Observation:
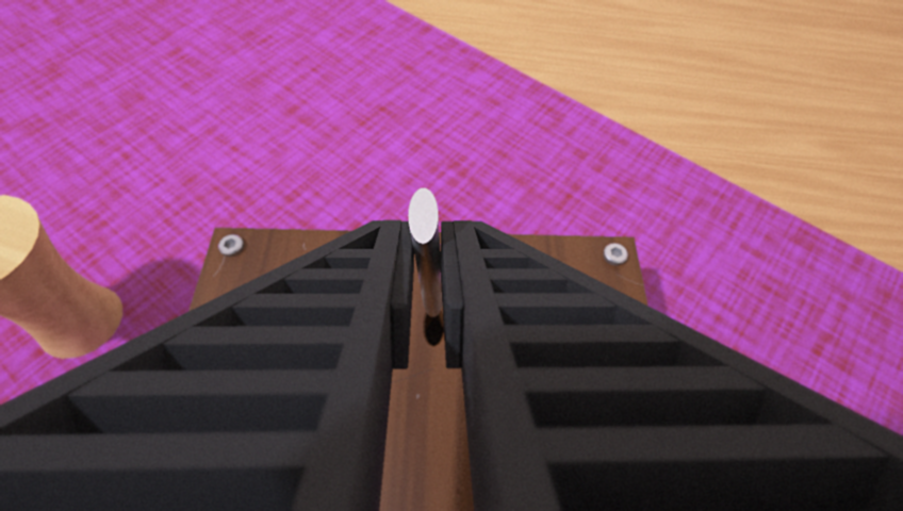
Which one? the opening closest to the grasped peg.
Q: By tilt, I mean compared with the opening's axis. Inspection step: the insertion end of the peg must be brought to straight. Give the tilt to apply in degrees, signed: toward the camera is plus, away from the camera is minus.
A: 5°
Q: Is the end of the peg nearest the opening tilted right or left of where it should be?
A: right
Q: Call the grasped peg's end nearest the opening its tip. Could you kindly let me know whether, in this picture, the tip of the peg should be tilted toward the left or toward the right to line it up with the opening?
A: The tip should be tilted toward the left.
